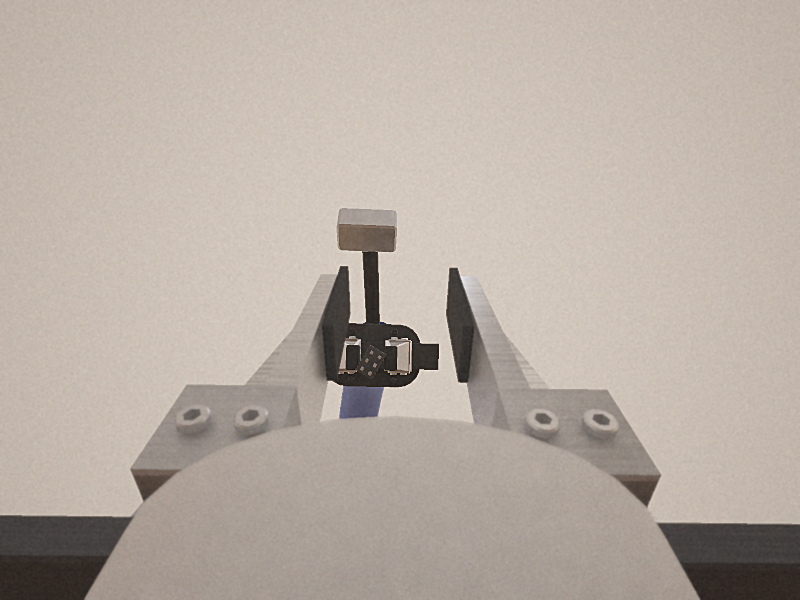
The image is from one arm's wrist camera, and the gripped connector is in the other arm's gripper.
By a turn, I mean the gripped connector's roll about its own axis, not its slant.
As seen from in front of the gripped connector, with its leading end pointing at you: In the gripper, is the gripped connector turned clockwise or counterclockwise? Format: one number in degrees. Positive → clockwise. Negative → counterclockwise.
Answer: 29.3

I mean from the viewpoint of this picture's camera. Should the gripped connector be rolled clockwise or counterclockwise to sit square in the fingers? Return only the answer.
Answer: Counterclockwise
